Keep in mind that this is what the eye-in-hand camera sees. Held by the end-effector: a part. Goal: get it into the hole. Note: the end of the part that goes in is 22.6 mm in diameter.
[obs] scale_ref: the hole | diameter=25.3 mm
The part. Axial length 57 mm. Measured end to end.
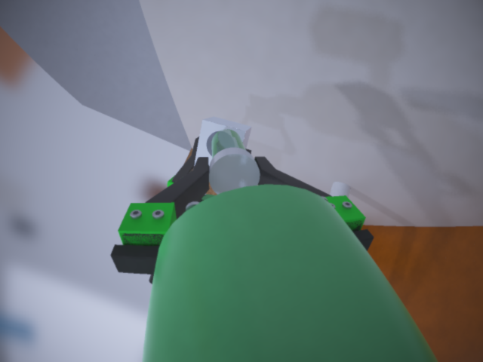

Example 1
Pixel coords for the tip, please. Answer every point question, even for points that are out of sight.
(226, 143)
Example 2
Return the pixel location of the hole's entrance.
(220, 145)
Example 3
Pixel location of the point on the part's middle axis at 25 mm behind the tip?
(229, 155)
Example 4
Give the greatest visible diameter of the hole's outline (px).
30
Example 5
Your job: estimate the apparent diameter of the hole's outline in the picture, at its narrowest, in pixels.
28
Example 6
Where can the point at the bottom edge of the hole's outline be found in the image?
(220, 160)
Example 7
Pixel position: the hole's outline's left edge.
(206, 145)
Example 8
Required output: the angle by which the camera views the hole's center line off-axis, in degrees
22.2
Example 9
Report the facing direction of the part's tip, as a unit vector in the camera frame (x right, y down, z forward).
[-0.13, -0.45, 0.88]
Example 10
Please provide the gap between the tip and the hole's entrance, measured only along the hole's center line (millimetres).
14.5
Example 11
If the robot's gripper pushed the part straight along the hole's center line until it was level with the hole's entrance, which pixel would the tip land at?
(231, 139)
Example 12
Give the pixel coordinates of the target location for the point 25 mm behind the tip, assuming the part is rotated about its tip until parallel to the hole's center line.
(215, 150)
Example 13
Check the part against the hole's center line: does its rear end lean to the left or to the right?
Right
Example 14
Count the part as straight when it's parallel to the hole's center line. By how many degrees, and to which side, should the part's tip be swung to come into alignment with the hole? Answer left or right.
20.6 degrees, right
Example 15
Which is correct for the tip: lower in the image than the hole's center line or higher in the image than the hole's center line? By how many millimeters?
5.7 mm higher
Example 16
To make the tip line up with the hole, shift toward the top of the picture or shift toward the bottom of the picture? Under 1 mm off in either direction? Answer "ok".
Down
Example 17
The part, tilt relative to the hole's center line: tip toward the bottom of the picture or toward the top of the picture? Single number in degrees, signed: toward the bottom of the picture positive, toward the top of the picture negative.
-6.6
